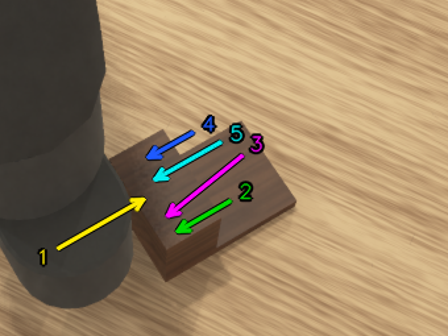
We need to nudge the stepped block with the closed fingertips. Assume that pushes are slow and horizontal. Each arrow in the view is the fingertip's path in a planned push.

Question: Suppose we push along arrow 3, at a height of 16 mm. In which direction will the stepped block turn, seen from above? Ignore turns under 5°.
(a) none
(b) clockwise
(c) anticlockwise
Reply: a
